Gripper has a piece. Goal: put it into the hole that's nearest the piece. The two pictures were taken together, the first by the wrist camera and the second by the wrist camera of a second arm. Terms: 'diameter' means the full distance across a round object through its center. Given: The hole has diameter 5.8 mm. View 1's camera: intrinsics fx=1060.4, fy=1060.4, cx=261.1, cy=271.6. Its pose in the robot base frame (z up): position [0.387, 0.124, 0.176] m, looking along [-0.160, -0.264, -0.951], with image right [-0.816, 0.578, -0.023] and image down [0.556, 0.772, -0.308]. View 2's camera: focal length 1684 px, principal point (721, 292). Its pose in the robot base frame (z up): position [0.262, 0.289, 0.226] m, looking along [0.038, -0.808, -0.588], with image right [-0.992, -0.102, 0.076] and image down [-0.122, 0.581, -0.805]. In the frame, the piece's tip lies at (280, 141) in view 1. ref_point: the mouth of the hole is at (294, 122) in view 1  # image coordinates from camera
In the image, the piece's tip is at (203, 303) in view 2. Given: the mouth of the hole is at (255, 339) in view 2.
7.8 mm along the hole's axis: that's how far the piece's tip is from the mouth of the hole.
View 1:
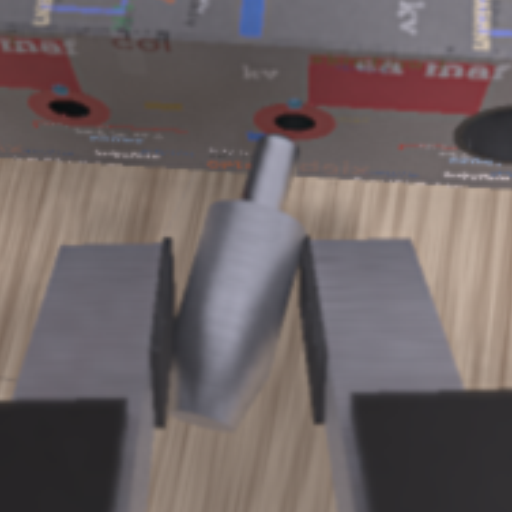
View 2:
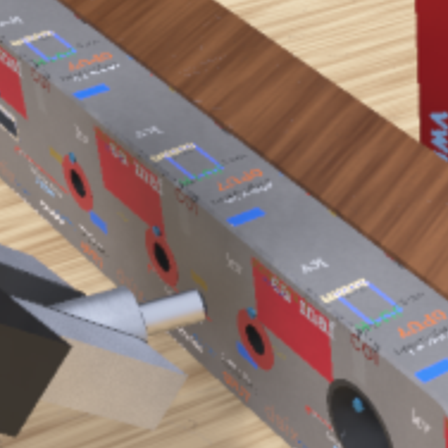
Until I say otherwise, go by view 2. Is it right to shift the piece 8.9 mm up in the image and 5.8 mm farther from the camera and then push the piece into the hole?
No. That move goes the wrong way. Swing the piece's rear end 6.9° down in the image and 7.5° closer to the camera, pivoting on its tip. Move the piece 8.9 mm down in the image and 5.8 mm farther from the camera. Then push it straight in.
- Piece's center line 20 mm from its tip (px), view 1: (237, 292)
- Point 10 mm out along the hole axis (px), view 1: (289, 191)
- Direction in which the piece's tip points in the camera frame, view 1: [0.25, -0.92, 0.30]
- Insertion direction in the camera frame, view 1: [0.08, -0.95, 0.31]
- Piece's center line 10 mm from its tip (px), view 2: (141, 320)
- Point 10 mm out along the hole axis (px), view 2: (201, 363)
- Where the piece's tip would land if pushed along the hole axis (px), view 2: (245, 285)
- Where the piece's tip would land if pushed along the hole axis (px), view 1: (284, 84)
